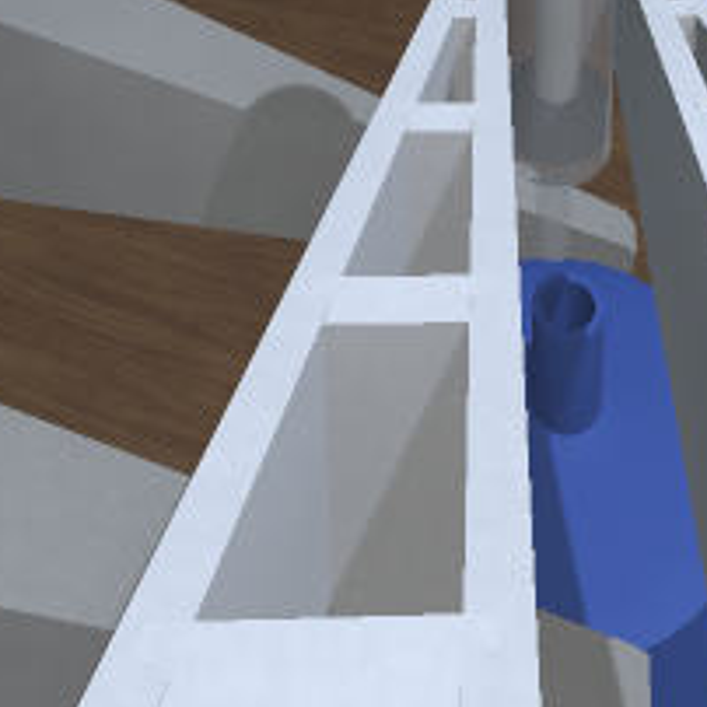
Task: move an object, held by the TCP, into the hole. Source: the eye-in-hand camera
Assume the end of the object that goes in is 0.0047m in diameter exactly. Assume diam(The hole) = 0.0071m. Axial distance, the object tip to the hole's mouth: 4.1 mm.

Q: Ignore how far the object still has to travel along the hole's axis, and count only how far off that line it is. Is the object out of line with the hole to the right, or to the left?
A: left

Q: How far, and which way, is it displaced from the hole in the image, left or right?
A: 2.4 mm left

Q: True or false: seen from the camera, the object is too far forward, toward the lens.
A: False

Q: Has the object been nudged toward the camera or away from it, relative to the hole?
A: Away from it

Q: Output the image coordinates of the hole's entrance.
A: x=568, y=305

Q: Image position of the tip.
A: x=551, y=250

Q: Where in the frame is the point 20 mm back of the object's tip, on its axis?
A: x=555, y=121

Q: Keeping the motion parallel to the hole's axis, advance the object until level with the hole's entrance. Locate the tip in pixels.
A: x=550, y=276

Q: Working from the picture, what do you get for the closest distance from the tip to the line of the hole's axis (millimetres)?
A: 4.6
